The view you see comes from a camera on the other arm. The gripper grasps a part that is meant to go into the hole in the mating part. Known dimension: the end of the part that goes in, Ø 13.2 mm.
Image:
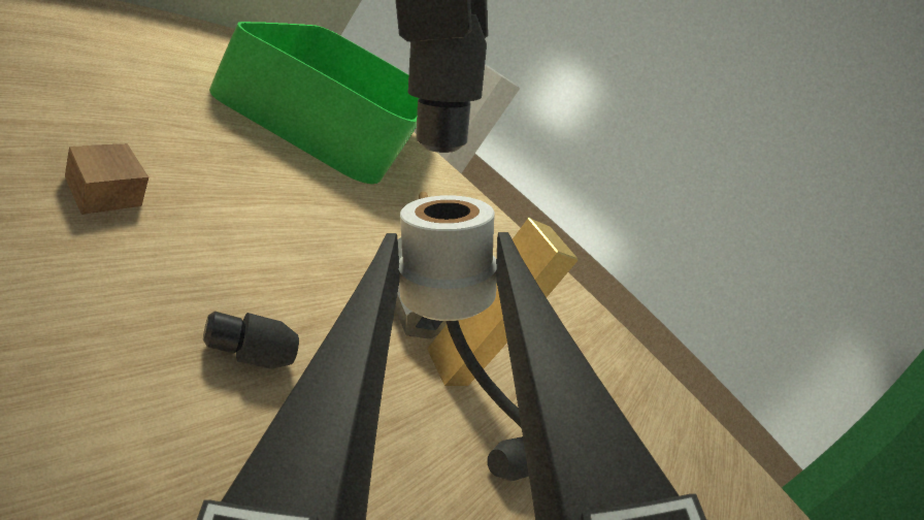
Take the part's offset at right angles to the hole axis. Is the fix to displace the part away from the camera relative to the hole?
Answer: Yes
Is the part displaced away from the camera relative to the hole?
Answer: No
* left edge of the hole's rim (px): (423, 211)
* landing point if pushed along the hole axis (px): (442, 220)
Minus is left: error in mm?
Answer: -1 mm
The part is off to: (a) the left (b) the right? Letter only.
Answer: a
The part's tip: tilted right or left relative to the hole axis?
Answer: left
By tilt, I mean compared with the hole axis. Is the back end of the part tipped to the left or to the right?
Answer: right
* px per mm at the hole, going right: 3.5
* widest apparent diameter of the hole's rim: 47 px
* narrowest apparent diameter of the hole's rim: 17 px
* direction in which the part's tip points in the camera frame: [-0.08, 0.84, 0.54]
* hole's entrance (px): (447, 210)
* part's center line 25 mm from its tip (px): (448, 50)
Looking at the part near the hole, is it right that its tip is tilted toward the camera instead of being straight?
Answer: No
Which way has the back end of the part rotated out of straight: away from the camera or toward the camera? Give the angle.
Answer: Toward the camera, 5°
